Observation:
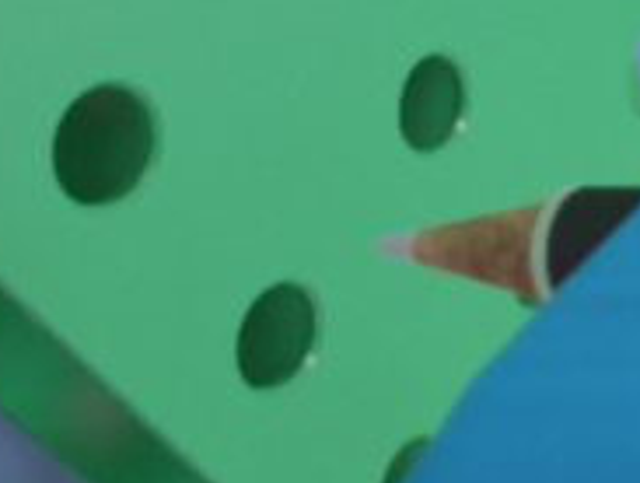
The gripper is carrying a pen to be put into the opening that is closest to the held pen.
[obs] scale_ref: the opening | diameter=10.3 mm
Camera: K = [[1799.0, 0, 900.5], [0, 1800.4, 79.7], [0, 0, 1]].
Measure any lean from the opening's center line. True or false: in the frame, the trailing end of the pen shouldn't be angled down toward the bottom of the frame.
False

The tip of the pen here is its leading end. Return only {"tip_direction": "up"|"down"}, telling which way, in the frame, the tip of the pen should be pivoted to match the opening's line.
{"tip_direction": "up"}

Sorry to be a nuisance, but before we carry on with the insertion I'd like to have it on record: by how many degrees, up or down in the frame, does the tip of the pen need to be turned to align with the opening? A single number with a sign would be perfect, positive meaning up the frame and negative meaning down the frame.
+8°

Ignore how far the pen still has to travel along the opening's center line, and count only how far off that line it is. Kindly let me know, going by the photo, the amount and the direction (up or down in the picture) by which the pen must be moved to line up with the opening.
Up, 3 mm

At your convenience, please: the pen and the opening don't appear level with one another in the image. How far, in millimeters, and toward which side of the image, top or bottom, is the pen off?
Toward the bottom, 3 mm

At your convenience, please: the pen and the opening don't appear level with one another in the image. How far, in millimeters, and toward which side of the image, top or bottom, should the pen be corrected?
Toward the top, 3 mm

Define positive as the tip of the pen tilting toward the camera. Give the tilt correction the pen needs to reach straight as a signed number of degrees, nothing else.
4

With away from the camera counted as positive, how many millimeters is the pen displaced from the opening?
4 mm
